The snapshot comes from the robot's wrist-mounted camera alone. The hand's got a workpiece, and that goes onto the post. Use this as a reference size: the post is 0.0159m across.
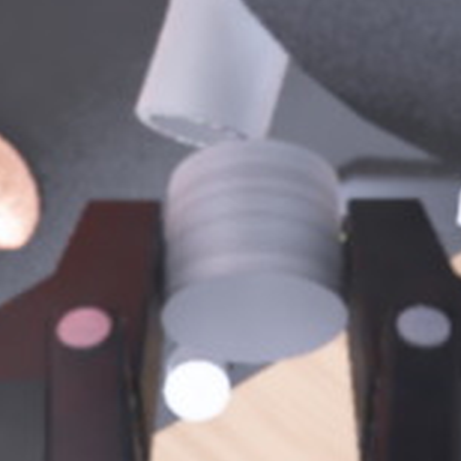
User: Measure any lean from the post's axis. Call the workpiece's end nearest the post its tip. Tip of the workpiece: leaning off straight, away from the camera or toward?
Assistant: Away
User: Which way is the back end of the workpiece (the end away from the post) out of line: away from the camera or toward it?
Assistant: Toward it
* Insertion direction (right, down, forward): [0.28, -0.94, 0.18]
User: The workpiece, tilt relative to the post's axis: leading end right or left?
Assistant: Left
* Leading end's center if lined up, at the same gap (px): [185, 174]
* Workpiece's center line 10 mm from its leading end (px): [254, 262]
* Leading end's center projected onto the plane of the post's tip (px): [267, 147]
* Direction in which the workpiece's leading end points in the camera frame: [-0.01, -0.80, 0.61]
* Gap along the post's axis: 0.53 cm
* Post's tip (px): [198, 133]
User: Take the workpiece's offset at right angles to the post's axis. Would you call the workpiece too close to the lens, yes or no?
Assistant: Yes
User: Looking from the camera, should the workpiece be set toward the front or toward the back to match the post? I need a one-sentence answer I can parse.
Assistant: It should be set toward the back.
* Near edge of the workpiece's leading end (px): [262, 136]
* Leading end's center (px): [254, 190]
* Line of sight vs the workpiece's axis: 54 deg
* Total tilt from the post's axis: 31 deg
